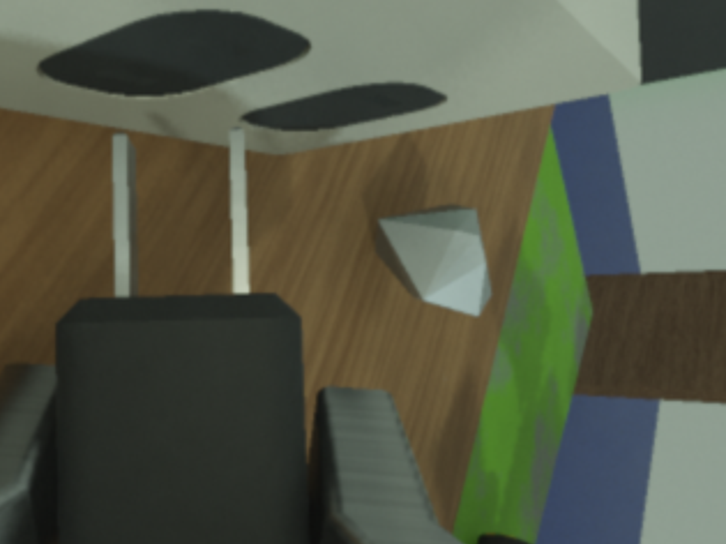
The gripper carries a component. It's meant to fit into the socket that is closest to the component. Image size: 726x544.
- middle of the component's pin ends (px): (180, 136)
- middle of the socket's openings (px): (171, 62)
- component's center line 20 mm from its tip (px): (184, 314)
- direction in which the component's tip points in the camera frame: [-0.03, -1.00, 0.06]

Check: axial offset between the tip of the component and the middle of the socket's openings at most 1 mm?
no
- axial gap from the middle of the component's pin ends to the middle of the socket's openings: 5.7 mm
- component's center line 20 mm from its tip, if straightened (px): (190, 314)
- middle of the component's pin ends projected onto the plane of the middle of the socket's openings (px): (177, 86)
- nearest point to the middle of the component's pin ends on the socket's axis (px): (174, 119)

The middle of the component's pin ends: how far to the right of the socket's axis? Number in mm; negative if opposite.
0.5

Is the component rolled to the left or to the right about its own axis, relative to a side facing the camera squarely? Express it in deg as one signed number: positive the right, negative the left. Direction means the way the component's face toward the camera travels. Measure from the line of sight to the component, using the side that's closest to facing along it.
-5

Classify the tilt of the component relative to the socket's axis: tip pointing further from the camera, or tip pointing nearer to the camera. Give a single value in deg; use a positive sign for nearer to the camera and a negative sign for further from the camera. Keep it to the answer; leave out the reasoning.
-4

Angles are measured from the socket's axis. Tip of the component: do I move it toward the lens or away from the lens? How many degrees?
Toward the lens, 4°

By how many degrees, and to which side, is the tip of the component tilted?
2° to the right

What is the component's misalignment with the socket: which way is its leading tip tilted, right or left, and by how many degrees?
Right, 2 degrees

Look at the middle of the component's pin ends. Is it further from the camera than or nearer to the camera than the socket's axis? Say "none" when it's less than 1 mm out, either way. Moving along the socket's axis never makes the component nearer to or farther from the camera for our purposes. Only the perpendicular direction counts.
further

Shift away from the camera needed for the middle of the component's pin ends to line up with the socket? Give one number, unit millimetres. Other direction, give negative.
-8.7

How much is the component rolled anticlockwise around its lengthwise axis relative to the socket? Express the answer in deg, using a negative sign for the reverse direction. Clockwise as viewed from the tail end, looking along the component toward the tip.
-37
